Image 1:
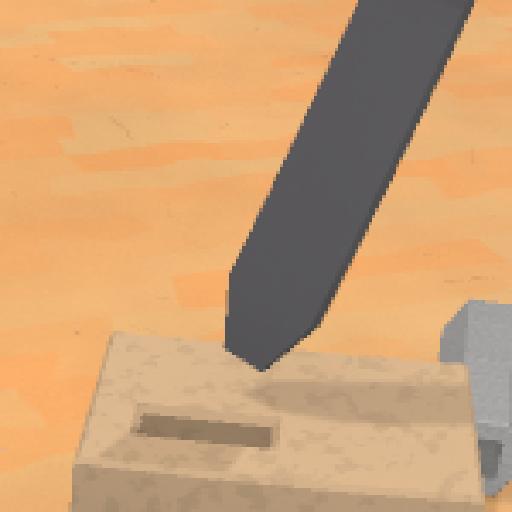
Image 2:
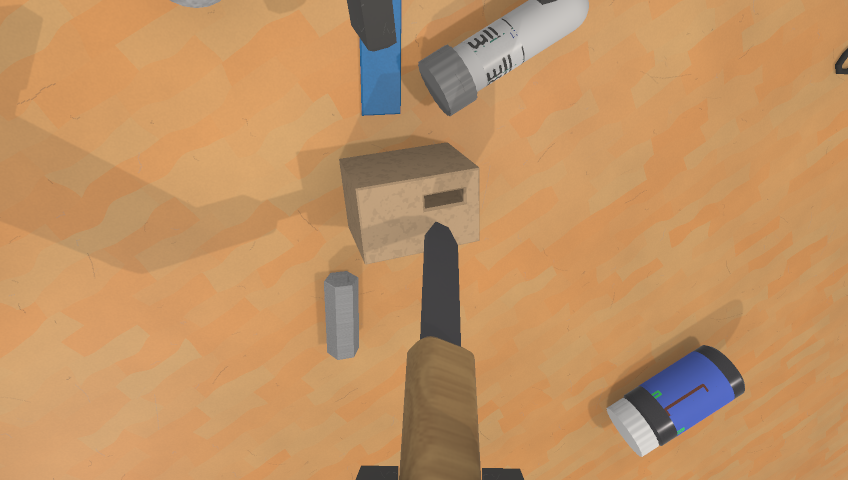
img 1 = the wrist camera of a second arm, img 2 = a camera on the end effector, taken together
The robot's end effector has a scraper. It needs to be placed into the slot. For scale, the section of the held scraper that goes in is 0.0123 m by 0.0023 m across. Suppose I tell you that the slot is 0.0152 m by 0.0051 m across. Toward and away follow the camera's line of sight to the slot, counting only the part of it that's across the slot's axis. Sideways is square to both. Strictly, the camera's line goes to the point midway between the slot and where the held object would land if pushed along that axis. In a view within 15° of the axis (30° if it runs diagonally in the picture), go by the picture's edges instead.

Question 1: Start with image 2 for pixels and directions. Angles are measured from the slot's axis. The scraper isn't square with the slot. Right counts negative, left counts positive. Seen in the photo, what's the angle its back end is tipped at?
24.4°
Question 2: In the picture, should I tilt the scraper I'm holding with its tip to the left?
Yes
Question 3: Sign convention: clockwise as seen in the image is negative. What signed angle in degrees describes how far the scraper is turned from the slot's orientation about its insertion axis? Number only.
-31.1
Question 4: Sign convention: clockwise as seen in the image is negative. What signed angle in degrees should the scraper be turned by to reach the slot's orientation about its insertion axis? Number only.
31.1
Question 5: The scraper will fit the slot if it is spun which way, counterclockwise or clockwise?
counterclockwise
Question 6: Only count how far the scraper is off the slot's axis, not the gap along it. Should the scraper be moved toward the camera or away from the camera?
toward the camera
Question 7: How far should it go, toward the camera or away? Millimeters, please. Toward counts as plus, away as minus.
+4.3 mm
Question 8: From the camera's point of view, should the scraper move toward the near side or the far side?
Toward the near side.
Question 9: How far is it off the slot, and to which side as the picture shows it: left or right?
7.1 mm to the left
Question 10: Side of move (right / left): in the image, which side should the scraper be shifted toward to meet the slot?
Right
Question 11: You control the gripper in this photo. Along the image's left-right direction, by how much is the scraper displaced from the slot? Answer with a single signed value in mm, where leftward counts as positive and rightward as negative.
+7.1 mm
